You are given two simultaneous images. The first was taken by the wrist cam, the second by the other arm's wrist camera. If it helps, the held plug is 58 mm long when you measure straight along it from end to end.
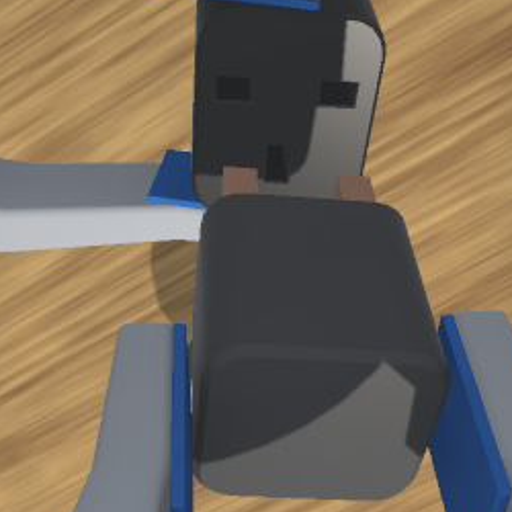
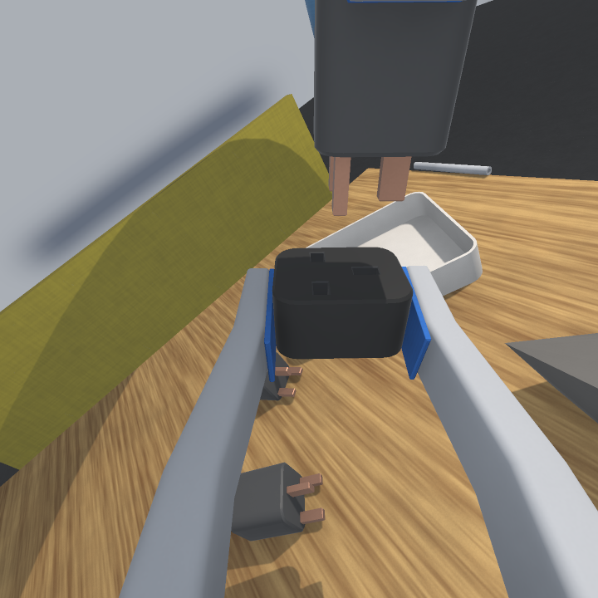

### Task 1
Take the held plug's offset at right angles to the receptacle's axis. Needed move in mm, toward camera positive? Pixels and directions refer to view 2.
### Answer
1 mm
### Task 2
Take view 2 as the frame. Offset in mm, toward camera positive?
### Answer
-1 mm
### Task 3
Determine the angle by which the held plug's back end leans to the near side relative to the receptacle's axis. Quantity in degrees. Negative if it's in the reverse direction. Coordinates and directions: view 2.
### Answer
0.0
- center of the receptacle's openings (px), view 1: (281, 133)
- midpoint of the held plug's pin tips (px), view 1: (288, 221)
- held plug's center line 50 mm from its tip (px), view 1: (311, 398)
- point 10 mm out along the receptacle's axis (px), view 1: (284, 157)
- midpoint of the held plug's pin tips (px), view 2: (366, 199)
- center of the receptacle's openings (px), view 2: (345, 270)
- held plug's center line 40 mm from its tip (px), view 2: (381, 44)
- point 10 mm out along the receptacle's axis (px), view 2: (347, 245)
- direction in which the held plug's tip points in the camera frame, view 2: [0.01, 0.82, 0.58]
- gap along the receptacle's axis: 26 mm
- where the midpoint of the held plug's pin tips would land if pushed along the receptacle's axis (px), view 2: (359, 270)
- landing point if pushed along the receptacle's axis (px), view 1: (279, 154)
